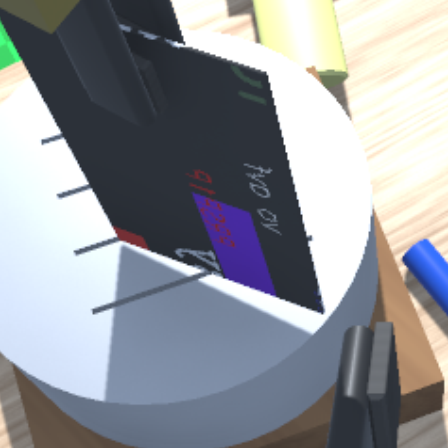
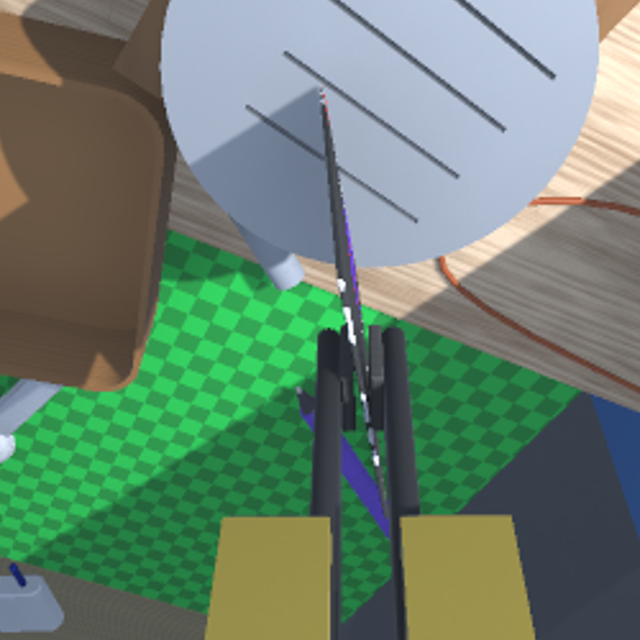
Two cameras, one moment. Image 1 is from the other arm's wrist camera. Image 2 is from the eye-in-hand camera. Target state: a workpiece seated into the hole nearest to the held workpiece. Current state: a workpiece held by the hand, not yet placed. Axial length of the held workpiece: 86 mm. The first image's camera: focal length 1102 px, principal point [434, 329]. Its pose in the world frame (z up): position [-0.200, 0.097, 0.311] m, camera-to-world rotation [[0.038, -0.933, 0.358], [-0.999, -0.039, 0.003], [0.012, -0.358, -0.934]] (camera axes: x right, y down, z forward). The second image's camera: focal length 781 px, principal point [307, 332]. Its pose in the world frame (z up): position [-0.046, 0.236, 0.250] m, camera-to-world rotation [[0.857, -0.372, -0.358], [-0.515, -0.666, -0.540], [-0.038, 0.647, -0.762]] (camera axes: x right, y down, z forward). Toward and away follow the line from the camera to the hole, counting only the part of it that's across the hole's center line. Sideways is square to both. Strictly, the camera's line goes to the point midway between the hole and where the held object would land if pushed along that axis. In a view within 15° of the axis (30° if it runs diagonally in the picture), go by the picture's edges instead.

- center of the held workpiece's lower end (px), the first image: [220, 275]
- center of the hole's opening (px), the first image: [204, 274]
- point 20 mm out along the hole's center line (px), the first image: [187, 237]
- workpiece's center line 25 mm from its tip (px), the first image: [198, 219]
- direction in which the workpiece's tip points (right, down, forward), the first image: [0.02, 0.44, 0.90]
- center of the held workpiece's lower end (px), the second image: [339, 187]
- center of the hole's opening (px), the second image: [335, 166]
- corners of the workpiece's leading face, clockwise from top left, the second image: [320, 91], [323, 90], [356, 271], [353, 271]
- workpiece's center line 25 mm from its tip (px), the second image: [345, 235]
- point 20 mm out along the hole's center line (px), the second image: [334, 208]
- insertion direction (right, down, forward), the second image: [0.04, -0.65, 0.76]
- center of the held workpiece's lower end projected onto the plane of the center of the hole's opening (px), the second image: [339, 182]
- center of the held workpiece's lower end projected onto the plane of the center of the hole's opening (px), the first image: [222, 279]
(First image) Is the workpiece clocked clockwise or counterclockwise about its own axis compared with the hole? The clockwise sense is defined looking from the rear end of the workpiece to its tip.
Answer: clockwise
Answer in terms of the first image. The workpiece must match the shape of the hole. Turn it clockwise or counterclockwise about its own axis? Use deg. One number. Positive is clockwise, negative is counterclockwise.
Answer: -44
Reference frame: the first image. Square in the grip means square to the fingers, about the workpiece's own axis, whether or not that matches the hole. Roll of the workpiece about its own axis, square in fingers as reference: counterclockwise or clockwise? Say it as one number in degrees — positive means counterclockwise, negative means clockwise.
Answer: 7
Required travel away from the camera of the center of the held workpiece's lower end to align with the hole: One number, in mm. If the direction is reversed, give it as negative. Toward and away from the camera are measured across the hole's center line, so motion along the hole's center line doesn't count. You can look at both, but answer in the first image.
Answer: 3.3
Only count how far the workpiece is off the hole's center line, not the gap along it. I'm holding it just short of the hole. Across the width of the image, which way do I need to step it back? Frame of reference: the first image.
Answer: To the left.
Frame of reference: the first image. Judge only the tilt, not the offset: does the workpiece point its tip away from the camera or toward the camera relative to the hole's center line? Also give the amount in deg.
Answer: 5° toward
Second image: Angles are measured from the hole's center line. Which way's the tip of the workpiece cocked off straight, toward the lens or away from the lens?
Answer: Away
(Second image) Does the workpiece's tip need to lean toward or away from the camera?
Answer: It needs to lean toward the camera.
